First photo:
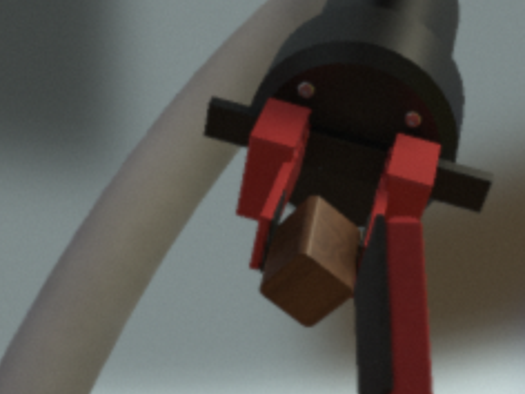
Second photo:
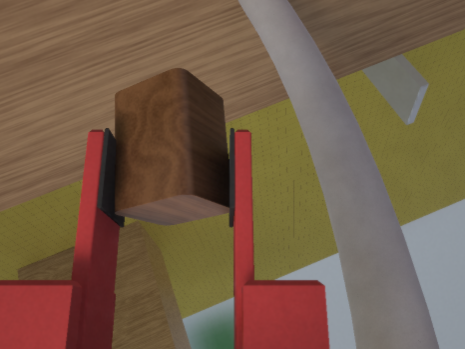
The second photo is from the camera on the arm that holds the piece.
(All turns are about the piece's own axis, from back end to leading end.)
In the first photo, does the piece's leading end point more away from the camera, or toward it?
toward

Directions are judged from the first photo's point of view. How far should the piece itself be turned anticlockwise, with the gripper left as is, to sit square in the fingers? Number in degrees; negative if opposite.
30

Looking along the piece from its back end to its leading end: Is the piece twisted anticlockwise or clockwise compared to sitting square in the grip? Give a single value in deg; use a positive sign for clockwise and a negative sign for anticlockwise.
-30

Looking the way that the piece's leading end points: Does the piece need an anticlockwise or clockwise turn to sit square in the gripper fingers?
clockwise
